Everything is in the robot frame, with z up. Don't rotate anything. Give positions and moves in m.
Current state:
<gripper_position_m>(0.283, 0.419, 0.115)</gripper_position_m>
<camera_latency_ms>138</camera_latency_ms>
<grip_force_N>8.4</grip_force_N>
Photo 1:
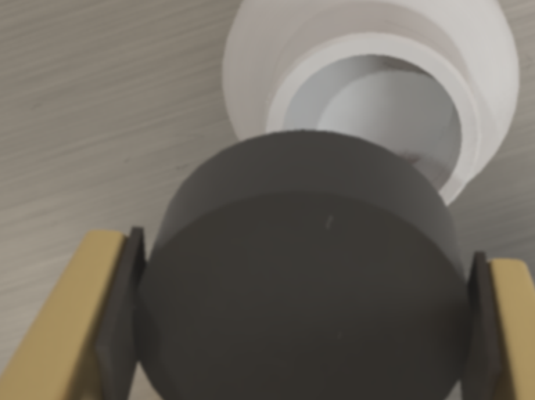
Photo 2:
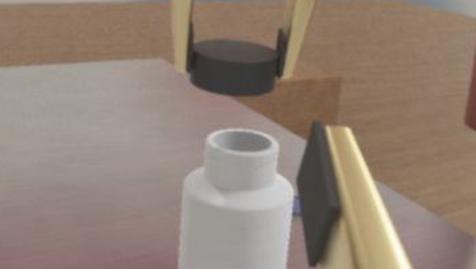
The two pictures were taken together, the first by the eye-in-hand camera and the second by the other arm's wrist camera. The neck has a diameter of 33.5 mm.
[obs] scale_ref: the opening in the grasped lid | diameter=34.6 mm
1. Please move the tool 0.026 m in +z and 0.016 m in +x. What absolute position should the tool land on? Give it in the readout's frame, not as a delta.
(0.299, 0.419, 0.141)
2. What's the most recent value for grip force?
8.4 N
